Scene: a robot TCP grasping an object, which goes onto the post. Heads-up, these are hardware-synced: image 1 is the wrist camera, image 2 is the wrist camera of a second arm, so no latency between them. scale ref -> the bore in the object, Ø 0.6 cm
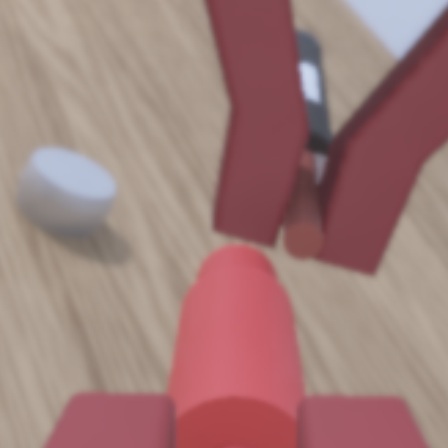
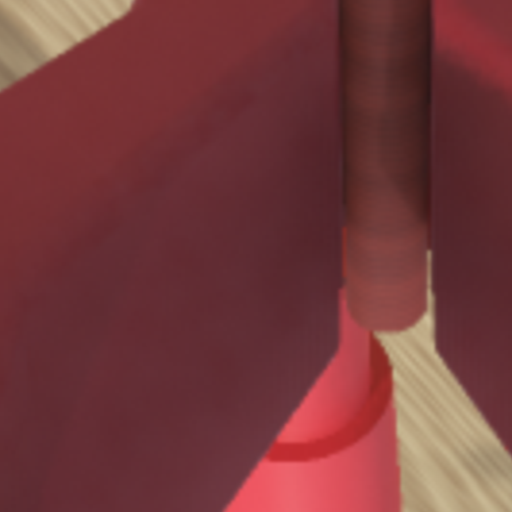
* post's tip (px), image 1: (302, 241)
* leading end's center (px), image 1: (237, 282)
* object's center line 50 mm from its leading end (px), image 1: (236, 439)
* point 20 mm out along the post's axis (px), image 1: (304, 291)
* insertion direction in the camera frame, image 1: [0.10, -0.36, 0.93]
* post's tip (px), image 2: (386, 300)
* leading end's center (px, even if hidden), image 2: (283, 244)
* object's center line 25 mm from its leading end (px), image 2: (302, 473)
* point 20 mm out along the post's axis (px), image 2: (387, 489)
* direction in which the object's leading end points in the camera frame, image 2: [-0.05, -0.85, -0.53]
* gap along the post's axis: 3 mm
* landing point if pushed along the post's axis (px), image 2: (282, 217)
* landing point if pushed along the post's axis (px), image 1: (237, 275)
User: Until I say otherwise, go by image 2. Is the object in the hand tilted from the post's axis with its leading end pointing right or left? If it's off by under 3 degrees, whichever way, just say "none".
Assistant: none
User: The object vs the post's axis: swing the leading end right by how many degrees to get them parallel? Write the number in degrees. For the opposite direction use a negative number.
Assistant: +1
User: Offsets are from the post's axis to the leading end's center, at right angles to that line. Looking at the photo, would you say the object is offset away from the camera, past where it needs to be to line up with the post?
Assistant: Yes
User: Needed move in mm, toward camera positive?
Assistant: 8 mm
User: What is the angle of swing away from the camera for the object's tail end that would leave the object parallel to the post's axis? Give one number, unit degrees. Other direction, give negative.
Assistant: +1
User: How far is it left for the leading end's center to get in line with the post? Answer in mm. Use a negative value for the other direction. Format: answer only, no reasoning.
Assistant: -7
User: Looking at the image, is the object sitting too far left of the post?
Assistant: Yes
